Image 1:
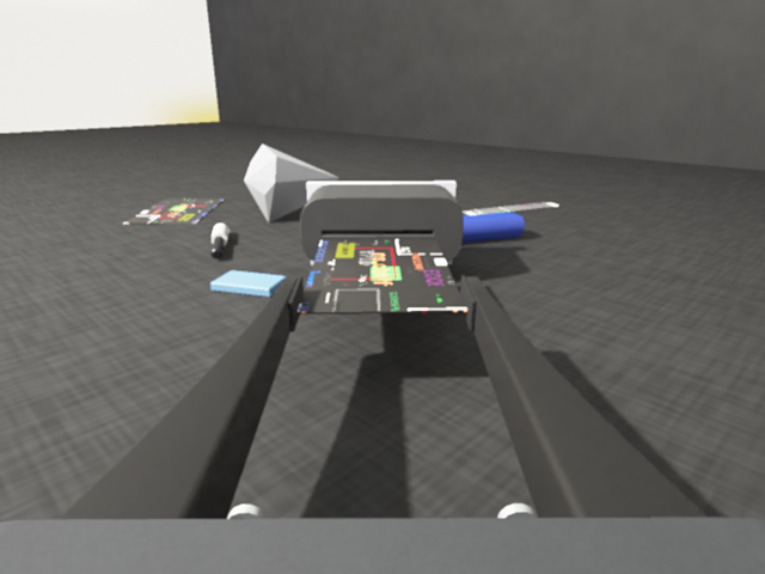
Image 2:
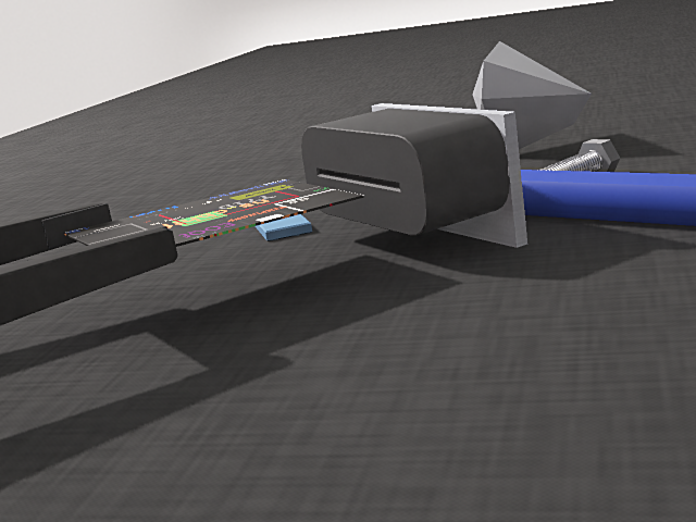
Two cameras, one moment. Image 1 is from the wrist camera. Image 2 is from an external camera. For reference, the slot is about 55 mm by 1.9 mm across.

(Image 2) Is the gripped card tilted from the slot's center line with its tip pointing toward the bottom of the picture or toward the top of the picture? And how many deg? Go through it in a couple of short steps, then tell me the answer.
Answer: Tip at (322, 187)
50 mm back along its center line: (194, 220)
If it were straight, that would be at (194, 222)
The difference has a component of 2.3 px toward the top of the picture
At about 3.03 px/mm, that's 2.3 / 3.03 = 0.8 mm
Its tail end leans asin(0.8 / 50) = 1° that way, so its tip points toward the bottom of the picture
So: Down, 1 degree
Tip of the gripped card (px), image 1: (378, 240)
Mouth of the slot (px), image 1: (377, 233)
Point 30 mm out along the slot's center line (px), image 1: (378, 251)
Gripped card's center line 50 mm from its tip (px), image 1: (380, 275)
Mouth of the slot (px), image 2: (355, 179)
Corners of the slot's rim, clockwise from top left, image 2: (317, 169), (397, 184), (398, 189), (318, 174)
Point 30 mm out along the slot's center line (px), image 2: (283, 198)
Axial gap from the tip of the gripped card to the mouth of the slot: 14.2 mm
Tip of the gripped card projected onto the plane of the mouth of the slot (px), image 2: (356, 178)
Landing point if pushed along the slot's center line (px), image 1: (378, 232)
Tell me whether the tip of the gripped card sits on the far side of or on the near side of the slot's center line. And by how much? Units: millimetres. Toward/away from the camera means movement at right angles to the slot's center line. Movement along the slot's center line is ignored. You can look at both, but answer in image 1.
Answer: Near side, 0.1 mm
